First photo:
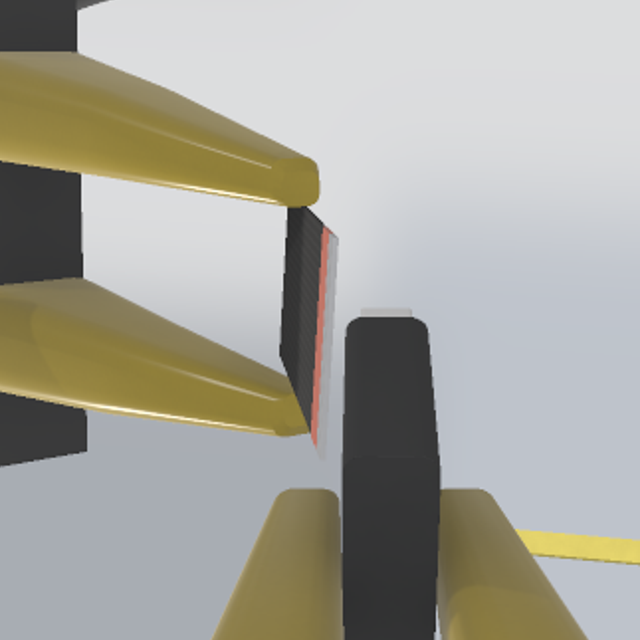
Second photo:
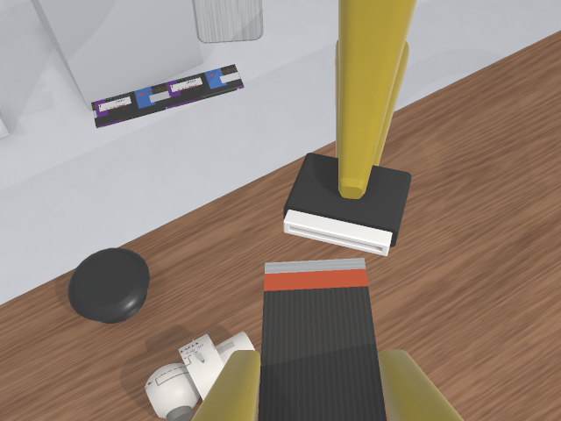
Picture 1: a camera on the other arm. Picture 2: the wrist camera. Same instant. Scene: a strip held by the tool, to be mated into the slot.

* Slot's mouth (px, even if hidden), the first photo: (384,433)
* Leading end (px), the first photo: (329,350)
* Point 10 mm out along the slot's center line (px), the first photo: (382,384)
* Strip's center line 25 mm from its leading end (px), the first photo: (306,309)
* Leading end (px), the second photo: (314,261)
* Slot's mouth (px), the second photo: (334,239)
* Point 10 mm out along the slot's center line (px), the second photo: (325,266)
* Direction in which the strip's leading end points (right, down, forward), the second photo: [0.01, -0.64, 0.77]
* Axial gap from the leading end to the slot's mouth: 14 mm
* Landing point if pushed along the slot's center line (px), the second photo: (327,223)
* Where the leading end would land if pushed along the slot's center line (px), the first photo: (326,415)
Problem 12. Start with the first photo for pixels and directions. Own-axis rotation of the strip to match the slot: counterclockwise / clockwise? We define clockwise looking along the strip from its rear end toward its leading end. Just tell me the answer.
Clockwise
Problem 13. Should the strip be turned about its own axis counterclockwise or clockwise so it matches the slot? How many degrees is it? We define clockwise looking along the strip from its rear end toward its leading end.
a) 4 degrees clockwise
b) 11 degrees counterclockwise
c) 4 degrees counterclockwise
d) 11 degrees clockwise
a
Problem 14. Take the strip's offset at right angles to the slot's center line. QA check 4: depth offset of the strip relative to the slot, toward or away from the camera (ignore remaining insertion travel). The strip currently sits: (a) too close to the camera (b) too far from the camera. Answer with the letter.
a
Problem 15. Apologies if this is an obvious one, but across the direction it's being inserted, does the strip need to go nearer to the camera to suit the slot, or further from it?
further
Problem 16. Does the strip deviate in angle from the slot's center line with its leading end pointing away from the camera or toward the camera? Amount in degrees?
18 degrees toward
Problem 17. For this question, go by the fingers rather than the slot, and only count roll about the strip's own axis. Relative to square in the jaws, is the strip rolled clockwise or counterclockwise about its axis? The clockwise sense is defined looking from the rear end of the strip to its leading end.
Counterclockwise
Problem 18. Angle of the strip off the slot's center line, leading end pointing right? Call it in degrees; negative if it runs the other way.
9
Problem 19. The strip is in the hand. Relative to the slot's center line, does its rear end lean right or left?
Left
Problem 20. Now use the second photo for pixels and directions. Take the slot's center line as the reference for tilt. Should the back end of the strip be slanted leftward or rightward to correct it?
It should be slanted leftward.
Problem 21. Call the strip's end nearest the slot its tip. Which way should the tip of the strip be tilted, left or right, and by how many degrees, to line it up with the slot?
Right, 16 degrees
